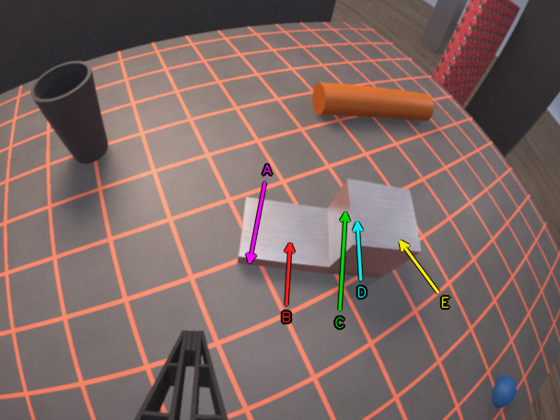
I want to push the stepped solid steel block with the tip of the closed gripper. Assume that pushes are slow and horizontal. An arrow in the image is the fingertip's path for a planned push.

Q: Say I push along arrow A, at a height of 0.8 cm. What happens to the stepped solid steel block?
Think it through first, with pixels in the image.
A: The push goes from (264, 182) to (249, 261).
In the image, it goes mostly down.
The center of mass is at (347, 233). Projected to the push's height, it's at (339, 241).
The push's line passes left of the center of mass.
Pushing down, left of the center of mass, turns it counterclockwise.
Answer: It slides, and turns counterclockwise by about 40° (seen from above).
